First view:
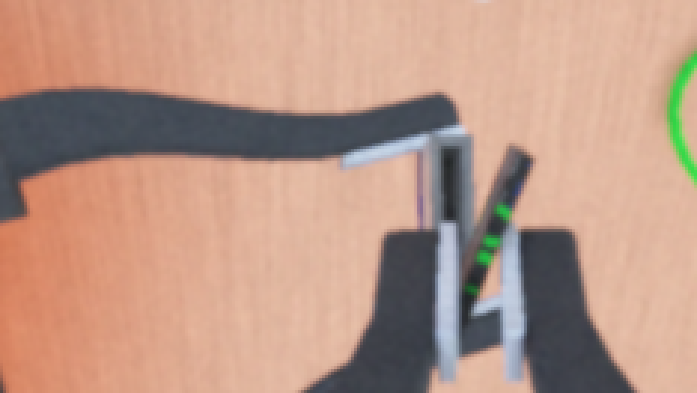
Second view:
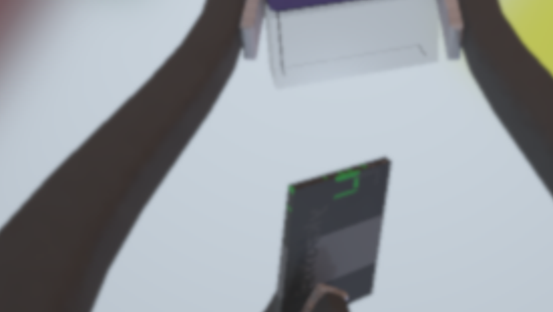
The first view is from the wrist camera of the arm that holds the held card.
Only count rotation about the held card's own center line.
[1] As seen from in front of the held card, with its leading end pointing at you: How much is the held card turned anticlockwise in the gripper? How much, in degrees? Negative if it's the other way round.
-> 23
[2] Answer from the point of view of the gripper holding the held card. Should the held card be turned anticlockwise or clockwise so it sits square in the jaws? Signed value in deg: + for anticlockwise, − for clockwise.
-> 23
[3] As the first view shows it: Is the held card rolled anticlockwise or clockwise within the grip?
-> clockwise
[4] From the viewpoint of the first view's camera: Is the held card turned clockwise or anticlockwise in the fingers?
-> clockwise
